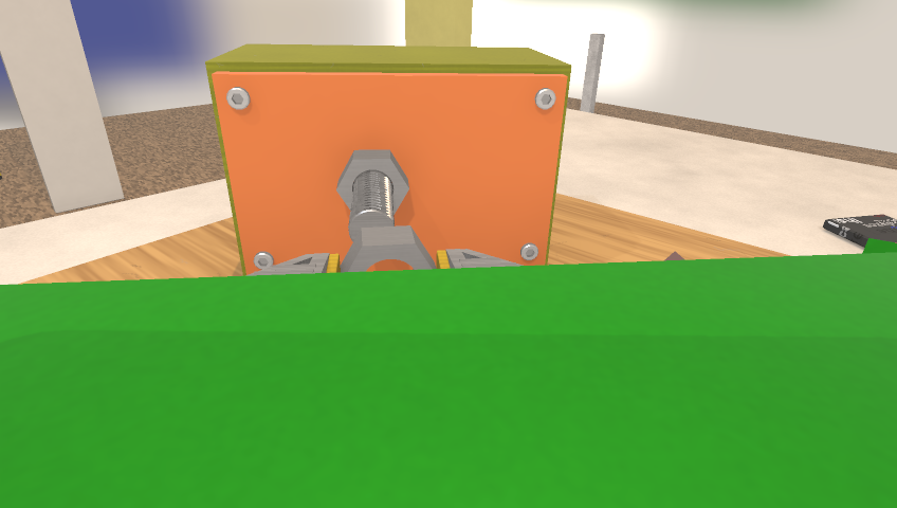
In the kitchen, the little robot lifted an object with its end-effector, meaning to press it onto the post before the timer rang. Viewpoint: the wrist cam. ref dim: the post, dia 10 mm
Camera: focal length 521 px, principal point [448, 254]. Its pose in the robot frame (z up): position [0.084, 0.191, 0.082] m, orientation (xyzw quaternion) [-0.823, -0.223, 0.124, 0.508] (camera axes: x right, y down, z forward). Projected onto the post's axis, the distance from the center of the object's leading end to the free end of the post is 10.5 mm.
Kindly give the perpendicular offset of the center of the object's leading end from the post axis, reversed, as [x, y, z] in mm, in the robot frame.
[-2.5, -1.8, 2.3]

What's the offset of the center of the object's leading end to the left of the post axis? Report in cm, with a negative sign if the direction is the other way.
-0.3

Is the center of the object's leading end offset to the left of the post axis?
No

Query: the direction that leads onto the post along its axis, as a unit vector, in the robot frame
[-0.59, 0.81, 0.00]

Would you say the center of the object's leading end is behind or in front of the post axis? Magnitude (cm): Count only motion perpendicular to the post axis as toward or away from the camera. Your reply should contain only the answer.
0.2 cm behind

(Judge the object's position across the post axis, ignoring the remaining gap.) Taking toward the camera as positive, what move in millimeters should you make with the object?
2 mm

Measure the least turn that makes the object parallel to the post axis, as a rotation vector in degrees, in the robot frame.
[1, 1, -3]

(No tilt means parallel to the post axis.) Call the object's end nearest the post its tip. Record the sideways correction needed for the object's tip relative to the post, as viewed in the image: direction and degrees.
Right, 2.9°

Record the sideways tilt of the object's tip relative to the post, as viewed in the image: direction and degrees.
Left, 2.9°

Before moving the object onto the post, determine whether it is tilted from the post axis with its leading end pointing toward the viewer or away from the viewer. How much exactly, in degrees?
1.0 degrees away

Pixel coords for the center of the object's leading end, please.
[387, 263]

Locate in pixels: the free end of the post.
[371, 231]

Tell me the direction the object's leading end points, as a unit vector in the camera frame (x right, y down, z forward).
[-0.17, -0.44, 0.88]

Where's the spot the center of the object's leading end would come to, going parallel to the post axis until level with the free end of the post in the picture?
[386, 240]

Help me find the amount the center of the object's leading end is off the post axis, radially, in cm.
0.4
